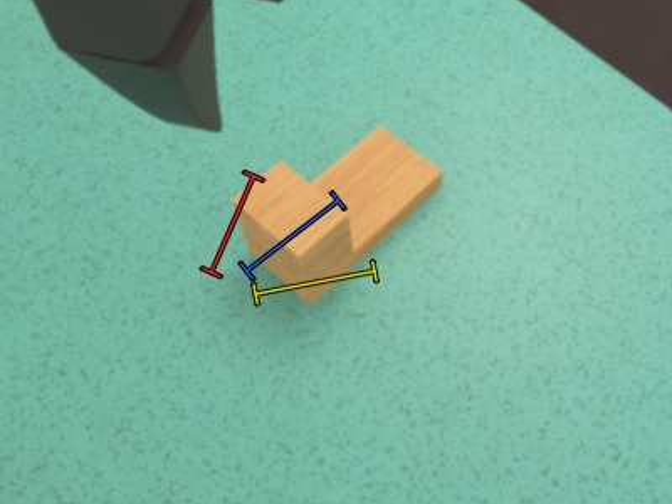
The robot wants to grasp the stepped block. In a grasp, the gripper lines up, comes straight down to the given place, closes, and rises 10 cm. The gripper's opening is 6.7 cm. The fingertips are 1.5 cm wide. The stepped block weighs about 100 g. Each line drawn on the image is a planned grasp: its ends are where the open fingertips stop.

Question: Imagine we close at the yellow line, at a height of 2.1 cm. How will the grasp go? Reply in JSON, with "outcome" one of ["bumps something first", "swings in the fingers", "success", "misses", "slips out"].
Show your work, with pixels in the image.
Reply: Open fingertips: [255, 294] and [374, 271]
Way in: clear.
The fingers overlap it by 3.4 cm from their tips.
They meet a corner or a slope.
That's too steep for friction to hold.
Answer: {"outcome": "slips out"}
